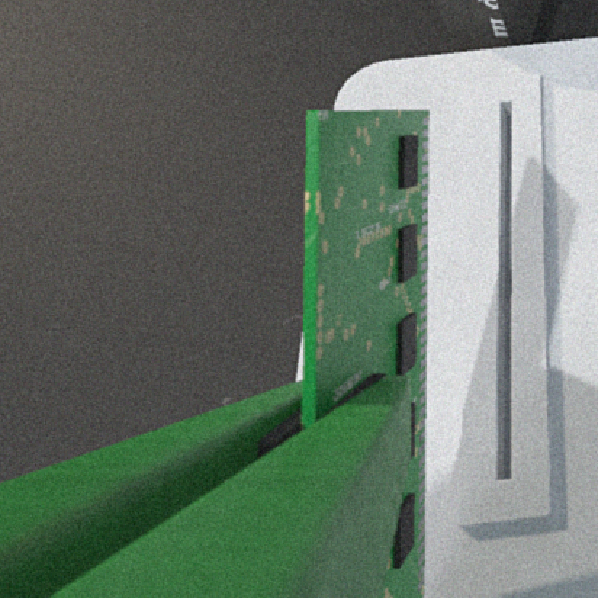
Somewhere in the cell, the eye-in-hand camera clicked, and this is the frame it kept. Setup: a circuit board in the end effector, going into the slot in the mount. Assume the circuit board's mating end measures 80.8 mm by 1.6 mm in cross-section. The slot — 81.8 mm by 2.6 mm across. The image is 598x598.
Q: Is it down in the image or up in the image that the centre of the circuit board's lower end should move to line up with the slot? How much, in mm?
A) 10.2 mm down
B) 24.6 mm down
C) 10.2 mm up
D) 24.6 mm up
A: D
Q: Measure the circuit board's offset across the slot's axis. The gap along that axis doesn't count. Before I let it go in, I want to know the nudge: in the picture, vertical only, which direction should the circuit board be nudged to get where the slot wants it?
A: Up
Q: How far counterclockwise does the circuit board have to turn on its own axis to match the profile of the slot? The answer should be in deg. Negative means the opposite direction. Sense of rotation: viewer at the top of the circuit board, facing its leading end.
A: 7
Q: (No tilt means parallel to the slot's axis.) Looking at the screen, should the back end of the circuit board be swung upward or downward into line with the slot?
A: upward
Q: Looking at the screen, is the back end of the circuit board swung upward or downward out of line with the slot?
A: downward
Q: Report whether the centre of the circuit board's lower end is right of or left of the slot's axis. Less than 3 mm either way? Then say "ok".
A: Left
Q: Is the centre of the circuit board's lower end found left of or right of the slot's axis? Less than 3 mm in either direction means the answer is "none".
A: Left
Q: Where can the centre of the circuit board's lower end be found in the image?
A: [422, 349]
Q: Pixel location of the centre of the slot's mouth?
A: [505, 265]
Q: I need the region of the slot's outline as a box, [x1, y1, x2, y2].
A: [496, 103, 511, 475]
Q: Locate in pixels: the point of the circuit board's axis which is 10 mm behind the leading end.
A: [404, 366]
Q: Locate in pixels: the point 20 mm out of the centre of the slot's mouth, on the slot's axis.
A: [484, 221]
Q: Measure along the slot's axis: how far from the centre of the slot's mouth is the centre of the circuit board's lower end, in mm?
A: 22.3 mm
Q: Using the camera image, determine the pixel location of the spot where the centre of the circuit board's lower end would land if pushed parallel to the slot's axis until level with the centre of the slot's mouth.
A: [454, 388]
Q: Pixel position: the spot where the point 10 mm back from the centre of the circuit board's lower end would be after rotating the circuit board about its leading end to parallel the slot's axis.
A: [405, 328]
